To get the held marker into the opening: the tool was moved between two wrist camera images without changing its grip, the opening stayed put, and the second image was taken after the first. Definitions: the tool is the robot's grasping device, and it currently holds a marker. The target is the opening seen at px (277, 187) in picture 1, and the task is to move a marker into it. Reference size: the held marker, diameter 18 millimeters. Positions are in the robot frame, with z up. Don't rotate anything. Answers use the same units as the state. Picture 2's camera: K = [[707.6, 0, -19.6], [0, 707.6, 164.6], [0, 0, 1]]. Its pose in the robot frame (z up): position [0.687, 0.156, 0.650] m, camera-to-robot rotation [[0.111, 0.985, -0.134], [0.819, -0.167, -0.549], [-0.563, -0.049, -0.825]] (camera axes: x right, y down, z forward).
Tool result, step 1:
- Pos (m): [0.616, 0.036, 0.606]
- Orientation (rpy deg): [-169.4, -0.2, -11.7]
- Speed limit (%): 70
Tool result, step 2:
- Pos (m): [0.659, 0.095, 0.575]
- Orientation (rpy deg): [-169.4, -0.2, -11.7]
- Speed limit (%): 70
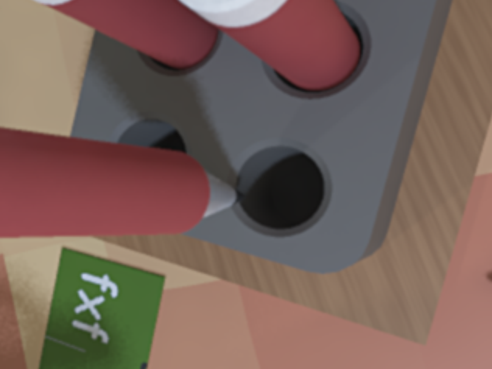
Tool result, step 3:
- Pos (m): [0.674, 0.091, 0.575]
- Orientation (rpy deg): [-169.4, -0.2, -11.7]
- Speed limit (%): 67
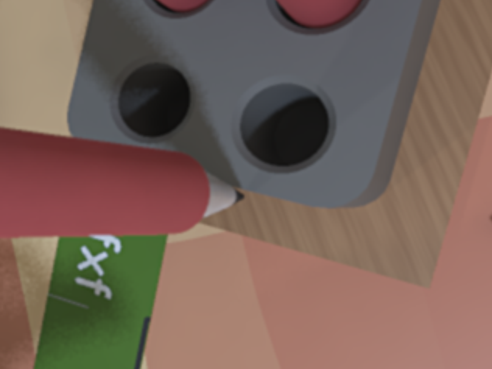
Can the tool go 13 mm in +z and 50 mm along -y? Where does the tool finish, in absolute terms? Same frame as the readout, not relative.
[0.674, 0.041, 0.588]
